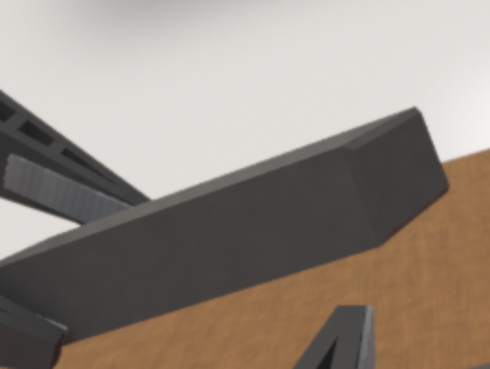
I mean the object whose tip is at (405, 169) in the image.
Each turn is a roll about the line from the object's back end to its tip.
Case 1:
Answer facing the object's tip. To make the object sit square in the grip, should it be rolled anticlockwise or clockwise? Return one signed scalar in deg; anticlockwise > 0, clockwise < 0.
+16
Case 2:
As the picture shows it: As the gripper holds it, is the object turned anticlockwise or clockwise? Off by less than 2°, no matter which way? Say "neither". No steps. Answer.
clockwise
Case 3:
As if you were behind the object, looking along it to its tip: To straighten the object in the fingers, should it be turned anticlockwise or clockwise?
clockwise
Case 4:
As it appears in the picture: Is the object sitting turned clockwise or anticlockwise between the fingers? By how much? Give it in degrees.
clockwise, 16°
